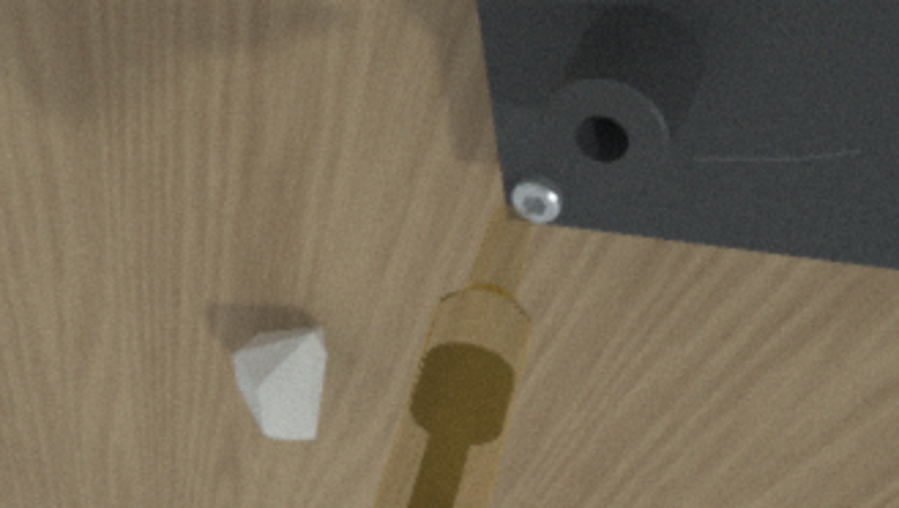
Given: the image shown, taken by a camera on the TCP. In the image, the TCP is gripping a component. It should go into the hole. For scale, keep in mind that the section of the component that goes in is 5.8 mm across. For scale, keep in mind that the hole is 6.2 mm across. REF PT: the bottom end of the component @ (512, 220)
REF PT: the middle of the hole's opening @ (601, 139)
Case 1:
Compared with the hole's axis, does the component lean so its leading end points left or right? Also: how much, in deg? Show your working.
Leading end at (512, 220)
30 mm back along its center line: (447, 447)
If it were straight, that would be at (404, 423)
The difference has a component of 49.6 px right
At about 10.12 px/mm, that's 49.6 / 10.12 = 4.9 mm
Its tail end leans asin(4.9 / 30) = 9° that way, so its leading end points left
Answer: 9 degrees left
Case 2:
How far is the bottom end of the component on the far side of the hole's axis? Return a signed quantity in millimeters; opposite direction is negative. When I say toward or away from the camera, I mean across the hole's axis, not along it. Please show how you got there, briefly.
Leading end at (512, 220), hole at (601, 139)
Gap along the axis ≈ 10.5 mm
Pushed straight in, it lands at (544, 159)
Its miss has a component of 43.7 px away from the camera
Scale that way ≈ 6.98 px/mm
Offset = 43.7 / 6.98 = 6.3 mm
Answer: 6.3
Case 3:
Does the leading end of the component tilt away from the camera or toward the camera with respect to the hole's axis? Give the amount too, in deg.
2 degrees toward
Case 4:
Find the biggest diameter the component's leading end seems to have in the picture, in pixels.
42
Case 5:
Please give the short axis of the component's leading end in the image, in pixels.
28
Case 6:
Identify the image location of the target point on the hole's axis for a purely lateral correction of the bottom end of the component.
(570, 202)
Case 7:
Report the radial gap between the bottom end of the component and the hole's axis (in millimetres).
7.9
